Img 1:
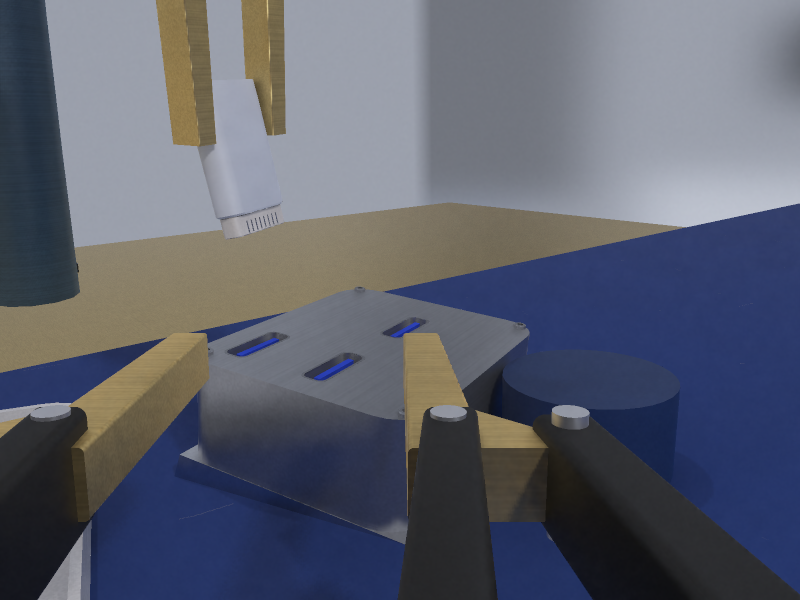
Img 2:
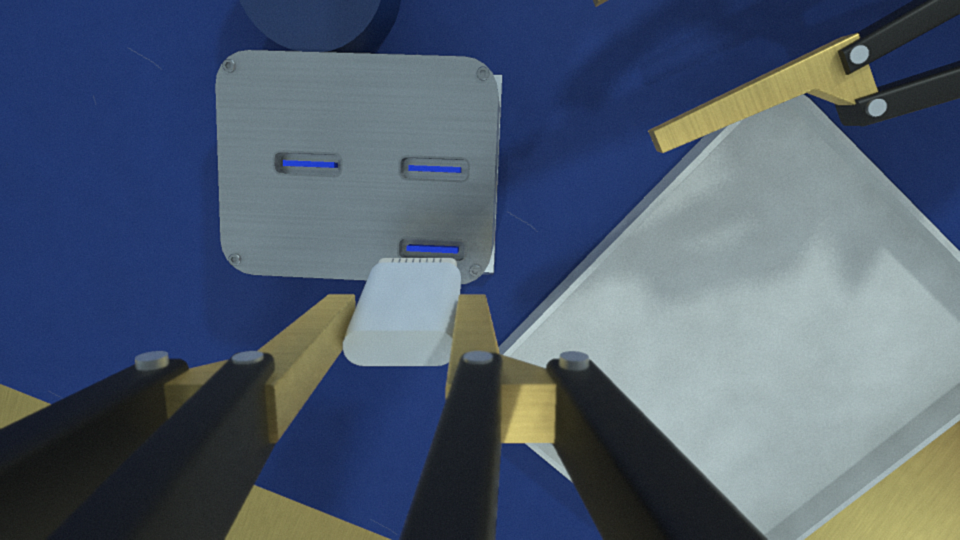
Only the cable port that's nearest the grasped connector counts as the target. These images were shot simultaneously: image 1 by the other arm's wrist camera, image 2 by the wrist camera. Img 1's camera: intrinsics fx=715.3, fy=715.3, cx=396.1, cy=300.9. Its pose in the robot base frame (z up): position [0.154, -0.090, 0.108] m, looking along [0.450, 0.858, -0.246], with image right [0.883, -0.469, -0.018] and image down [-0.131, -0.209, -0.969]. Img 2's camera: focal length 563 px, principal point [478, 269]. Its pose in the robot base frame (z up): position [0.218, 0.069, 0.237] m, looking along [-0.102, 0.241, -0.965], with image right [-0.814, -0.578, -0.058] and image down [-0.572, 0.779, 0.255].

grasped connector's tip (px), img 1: [255, 230]
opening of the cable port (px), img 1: [258, 344]
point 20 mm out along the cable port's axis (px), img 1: [259, 283]
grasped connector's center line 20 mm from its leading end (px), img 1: [239, 164]
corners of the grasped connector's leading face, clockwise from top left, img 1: [222, 240], [270, 224], [286, 222], [239, 237]
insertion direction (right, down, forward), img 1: [-0.07, 0.95, 0.29]
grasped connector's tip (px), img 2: [417, 267]
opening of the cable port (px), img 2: [431, 249]
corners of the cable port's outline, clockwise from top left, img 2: [399, 238], [465, 241], [464, 261], [398, 258]
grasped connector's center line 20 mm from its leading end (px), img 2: [410, 299]
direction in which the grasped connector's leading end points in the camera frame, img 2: [0.00, -0.42, 0.91]
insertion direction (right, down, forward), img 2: [0.05, -0.15, 0.99]
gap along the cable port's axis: 3.64 cm
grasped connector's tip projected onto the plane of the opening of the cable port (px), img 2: [434, 252]
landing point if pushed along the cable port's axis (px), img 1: [254, 344]

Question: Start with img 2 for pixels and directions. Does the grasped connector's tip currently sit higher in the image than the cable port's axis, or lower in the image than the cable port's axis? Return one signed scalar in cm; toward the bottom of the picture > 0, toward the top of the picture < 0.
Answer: 0.10

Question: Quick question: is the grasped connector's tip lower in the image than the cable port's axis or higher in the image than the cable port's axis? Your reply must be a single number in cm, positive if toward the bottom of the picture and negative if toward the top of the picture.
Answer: 0.10

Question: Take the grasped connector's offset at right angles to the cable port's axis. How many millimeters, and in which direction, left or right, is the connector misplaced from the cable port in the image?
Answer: 0.8 mm, right

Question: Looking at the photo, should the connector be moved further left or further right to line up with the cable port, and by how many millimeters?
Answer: Further left, 0.8 mm

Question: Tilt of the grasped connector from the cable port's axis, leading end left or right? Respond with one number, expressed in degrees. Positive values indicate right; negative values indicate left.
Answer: -3

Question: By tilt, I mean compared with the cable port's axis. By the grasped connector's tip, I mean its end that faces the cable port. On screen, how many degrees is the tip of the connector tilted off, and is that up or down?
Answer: 16°, up

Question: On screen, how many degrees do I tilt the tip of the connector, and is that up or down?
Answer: 16°, down

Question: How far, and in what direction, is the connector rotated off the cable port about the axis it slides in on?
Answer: 2 degrees counterclockwise

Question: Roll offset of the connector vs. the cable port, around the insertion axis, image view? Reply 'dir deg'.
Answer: ccw 2
